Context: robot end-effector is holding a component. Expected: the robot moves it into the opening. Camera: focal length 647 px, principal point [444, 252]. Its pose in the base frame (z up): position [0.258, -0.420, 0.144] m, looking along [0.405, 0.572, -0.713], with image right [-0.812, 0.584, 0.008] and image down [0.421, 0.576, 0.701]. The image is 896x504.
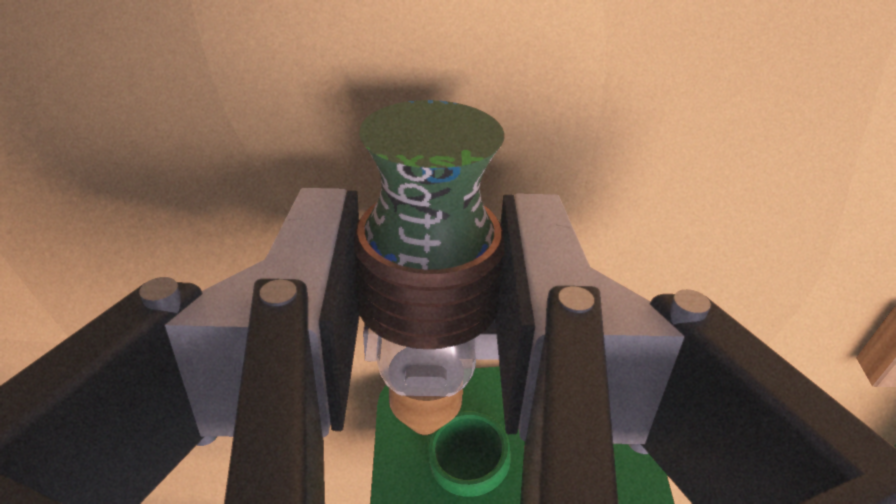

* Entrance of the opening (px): [468, 446]
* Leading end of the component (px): [424, 422]
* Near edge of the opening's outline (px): [475, 478]
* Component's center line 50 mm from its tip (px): [429, 232]
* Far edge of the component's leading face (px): [422, 411]
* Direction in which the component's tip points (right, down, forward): [-0.03, 0.79, 0.61]
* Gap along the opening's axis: 13.5 mm
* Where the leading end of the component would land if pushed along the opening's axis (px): [432, 454]
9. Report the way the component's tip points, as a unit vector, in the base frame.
[0.61, 0.79, 0.12]
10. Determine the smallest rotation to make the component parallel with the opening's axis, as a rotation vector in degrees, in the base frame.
[-6, 3, 8]
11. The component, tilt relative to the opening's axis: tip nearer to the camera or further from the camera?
Nearer
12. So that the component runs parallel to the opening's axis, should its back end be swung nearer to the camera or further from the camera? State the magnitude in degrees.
Nearer, 5°
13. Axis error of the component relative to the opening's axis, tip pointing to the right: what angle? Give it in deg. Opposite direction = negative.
-9
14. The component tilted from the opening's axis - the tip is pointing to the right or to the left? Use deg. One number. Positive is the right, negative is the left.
-9
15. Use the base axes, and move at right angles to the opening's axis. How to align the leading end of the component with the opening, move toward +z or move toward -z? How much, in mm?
-z, 1.3 mm
